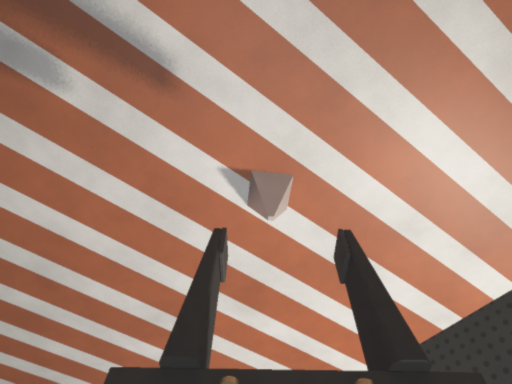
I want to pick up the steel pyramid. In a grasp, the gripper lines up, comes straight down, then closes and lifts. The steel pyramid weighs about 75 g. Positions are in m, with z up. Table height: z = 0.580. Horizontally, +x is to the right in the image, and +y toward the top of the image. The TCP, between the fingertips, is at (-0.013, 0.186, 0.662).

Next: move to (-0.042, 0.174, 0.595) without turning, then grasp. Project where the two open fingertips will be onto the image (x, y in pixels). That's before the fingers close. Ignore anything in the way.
(191, 186) and (265, 186)

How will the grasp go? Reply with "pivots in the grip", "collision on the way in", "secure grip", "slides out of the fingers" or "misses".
collision on the way in

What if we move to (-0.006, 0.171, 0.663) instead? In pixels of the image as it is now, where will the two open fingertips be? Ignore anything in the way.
(243, 269) and (346, 270)

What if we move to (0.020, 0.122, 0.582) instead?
(284, 238) and (347, 238)

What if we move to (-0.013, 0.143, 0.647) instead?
(233, 285) and (319, 286)

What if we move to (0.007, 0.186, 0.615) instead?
(271, 186) and (355, 187)

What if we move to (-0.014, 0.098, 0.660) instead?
(233, 355) and (313, 357)

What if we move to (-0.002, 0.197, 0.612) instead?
(253, 167) and (339, 168)

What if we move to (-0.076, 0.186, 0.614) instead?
(122, 184) and (206, 185)

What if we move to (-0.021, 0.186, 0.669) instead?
(206, 253) and (319, 254)
